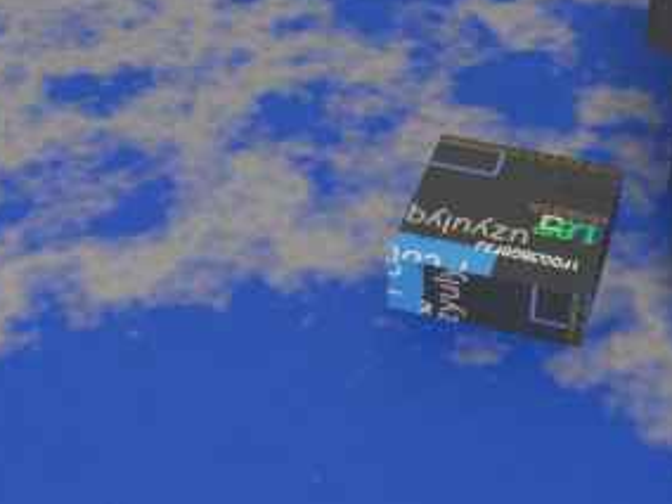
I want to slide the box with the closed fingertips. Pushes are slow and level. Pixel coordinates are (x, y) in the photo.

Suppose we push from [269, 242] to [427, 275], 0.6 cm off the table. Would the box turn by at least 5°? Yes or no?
Yes

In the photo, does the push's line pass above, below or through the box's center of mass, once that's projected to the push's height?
Below it

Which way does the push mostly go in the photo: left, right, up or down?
right
